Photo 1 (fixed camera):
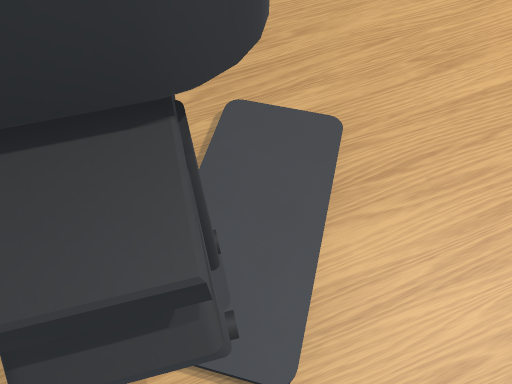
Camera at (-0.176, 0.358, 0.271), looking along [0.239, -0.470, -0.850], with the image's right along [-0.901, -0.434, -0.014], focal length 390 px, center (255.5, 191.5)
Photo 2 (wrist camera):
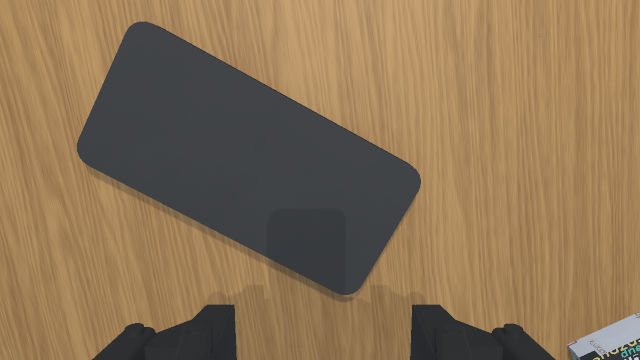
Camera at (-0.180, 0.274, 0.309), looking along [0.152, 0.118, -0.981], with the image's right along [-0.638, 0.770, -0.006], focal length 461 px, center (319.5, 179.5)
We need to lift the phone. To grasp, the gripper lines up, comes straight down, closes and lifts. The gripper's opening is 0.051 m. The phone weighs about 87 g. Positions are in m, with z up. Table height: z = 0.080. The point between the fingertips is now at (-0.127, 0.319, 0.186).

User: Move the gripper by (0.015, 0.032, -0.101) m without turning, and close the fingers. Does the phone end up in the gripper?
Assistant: No

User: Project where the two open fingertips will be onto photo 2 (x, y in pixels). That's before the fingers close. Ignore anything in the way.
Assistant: (302, 290) and (400, 290)

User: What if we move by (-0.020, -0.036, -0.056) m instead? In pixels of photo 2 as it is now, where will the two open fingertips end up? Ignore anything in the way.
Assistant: (220, 171) and (349, 171)

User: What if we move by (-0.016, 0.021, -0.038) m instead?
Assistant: (325, 282) and (463, 282)
